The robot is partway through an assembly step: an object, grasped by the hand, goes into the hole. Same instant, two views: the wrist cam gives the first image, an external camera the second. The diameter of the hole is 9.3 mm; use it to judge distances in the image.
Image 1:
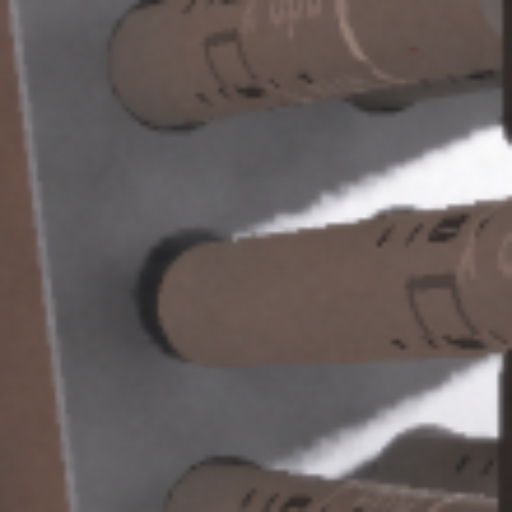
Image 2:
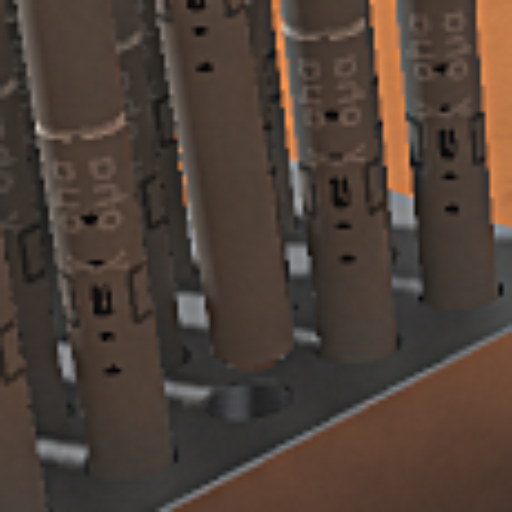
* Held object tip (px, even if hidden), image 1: (209, 306)
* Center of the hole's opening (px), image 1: (198, 295)
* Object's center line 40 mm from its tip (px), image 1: (478, 279)
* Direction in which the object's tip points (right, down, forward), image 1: [-0.49, 0.01, 0.87]
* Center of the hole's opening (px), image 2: (248, 399)
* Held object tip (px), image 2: (255, 358)
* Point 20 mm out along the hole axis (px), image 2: (226, 229)
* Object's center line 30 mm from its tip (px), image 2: (215, 98)
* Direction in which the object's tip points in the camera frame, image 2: [0.05, 0.86, 0.51]
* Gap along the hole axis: 4.9 mm
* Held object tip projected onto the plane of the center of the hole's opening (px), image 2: (260, 399)
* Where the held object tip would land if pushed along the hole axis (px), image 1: (183, 306)
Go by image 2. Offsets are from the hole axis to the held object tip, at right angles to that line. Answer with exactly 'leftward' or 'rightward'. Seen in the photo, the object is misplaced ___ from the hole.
rightward
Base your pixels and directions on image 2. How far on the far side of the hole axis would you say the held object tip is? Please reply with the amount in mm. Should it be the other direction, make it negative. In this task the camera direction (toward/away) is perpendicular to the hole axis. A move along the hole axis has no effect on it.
-0.6
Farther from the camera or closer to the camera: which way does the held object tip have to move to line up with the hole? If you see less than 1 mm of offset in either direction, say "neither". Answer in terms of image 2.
neither
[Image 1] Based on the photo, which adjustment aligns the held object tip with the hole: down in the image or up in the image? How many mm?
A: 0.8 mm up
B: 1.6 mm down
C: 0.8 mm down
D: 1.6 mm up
A
